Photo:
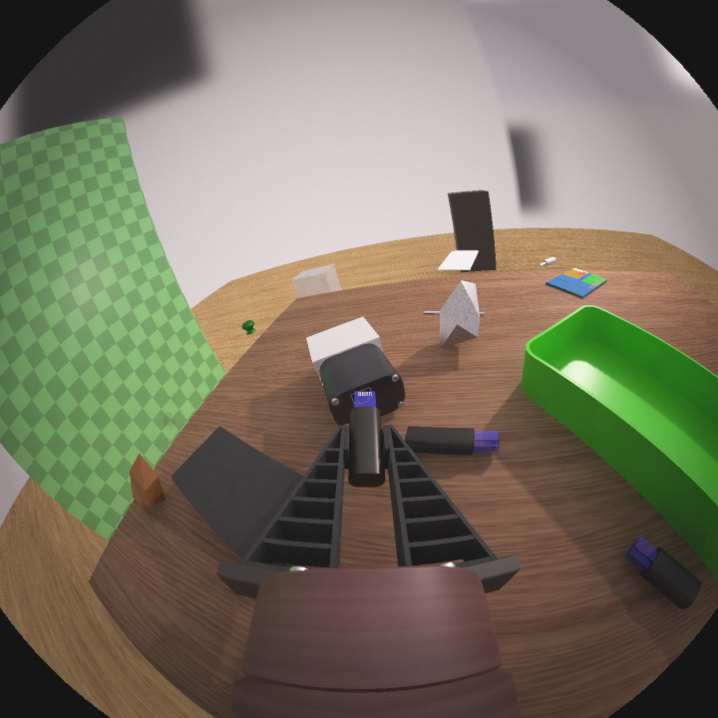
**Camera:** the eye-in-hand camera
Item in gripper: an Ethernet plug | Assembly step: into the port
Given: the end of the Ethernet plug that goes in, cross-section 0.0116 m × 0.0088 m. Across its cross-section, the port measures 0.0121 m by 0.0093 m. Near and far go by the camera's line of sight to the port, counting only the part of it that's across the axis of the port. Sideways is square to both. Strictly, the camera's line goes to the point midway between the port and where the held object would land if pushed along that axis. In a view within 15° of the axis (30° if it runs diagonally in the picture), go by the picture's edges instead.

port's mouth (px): (361,395)
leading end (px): (364,395)
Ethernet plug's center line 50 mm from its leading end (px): (366,469)
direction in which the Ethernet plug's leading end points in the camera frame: [0.00, -0.57, 0.82]
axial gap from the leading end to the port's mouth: 14.1 mm
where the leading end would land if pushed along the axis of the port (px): (358,382)

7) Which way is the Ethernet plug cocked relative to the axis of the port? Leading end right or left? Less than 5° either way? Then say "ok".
right

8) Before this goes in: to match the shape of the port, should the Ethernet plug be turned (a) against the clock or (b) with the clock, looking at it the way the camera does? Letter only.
a

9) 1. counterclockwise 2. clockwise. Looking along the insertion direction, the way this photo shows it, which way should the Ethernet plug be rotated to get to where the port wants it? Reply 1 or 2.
1

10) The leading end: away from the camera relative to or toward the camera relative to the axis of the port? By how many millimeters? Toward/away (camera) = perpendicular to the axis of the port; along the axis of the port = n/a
toward, 11.3 mm

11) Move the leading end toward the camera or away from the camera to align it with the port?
away
